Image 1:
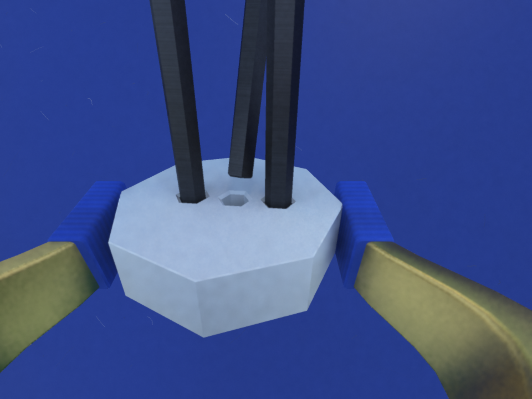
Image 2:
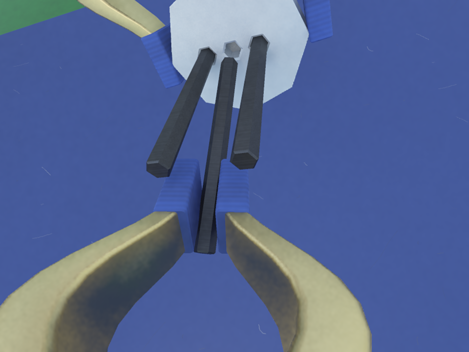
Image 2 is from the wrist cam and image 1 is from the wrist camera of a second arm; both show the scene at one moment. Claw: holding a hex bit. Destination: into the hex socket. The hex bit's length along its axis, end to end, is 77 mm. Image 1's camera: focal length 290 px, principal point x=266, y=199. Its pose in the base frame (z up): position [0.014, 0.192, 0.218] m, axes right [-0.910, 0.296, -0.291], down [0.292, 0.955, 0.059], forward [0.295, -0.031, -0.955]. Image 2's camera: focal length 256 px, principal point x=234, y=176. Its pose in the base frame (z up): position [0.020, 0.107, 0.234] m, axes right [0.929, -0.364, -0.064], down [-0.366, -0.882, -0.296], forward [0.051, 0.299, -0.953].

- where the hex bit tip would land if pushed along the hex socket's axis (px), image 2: x=231, y=56
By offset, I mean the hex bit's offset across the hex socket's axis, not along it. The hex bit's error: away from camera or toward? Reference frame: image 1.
Away from the camera.
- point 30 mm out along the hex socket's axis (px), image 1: x=229, y=76
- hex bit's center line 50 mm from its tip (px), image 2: x=214, y=172
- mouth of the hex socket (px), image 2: x=232, y=51
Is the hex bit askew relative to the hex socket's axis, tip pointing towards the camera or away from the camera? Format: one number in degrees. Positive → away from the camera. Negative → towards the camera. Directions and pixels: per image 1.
-19
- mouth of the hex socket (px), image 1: x=234, y=197
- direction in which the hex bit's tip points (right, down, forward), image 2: [0.10, -0.93, 0.36]
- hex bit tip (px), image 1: x=239, y=176
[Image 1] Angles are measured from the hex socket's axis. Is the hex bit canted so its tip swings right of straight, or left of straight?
Left
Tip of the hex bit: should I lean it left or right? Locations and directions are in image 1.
Right.
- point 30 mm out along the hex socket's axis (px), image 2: x=221, y=86
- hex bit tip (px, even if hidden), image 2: x=229, y=62
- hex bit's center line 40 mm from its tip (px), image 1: x=257, y=11
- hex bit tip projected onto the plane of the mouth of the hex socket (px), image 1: x=240, y=194
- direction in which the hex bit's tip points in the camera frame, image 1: [-0.12, 0.98, 0.17]
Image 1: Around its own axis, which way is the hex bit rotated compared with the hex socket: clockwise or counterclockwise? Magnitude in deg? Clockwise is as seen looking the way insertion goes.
clockwise, 15 degrees
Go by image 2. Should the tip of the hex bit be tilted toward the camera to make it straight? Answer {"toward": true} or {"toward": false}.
{"toward": false}
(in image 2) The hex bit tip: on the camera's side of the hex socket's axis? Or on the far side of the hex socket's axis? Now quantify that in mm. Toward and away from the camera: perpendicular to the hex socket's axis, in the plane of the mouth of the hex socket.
far side, 2 mm
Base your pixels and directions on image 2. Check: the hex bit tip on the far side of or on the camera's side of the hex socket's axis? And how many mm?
far side, 2 mm
